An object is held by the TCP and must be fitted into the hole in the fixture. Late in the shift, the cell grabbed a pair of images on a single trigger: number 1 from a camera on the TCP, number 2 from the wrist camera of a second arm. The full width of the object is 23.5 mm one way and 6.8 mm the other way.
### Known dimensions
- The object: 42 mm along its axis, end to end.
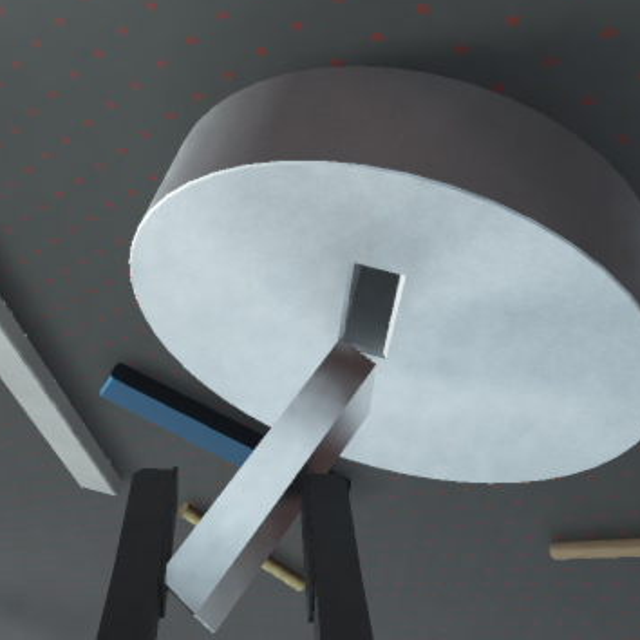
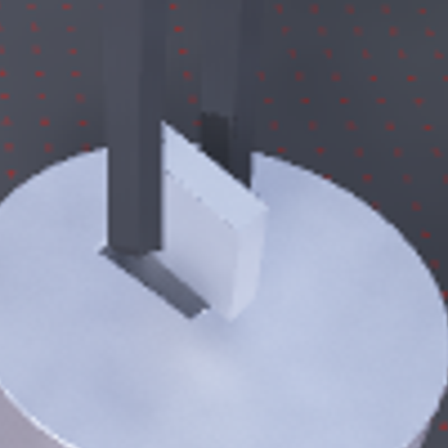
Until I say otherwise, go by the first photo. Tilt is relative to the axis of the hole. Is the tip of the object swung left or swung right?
It's swung right.
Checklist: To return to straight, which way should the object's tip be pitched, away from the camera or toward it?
The tip should be pitched 10° away from the camera.
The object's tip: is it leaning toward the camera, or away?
toward
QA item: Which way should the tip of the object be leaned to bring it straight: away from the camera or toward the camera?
The tip should be leaned 10° away from the camera.
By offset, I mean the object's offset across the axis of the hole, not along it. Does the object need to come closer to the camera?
Yes.
